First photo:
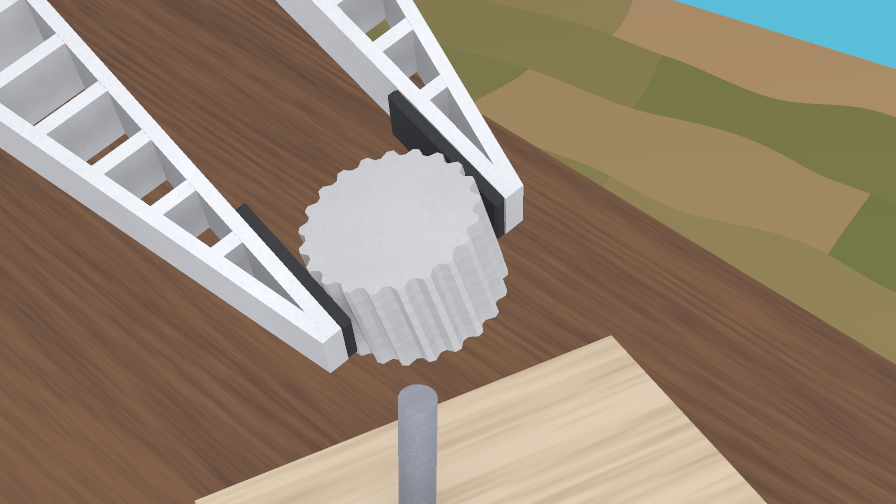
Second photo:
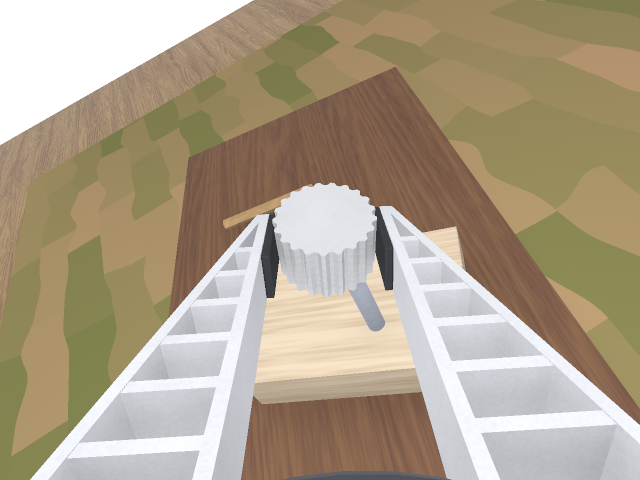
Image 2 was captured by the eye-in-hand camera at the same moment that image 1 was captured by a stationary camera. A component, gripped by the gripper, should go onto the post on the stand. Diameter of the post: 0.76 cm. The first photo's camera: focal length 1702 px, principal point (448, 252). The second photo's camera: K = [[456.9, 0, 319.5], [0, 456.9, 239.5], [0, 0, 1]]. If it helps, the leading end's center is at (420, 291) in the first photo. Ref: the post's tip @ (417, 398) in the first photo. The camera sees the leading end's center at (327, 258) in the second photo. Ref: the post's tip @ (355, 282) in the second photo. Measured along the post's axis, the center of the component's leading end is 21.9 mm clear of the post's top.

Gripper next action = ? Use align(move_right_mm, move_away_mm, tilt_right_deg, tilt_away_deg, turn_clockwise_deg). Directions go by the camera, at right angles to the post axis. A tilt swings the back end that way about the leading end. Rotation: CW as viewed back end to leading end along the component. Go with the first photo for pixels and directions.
align(-0.4, -6.0, 16, 8, 0)
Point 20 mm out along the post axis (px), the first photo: (418, 321)
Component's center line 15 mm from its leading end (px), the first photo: (397, 240)
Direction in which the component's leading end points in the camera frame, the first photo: [0.26, 0.63, 0.73]
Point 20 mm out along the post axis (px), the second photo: (338, 249)
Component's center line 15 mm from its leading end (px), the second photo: (325, 229)
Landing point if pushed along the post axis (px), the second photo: (346, 294)
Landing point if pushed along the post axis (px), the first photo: (419, 376)

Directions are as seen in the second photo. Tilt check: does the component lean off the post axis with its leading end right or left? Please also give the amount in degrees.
16° left

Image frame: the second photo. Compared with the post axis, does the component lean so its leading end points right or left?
Left
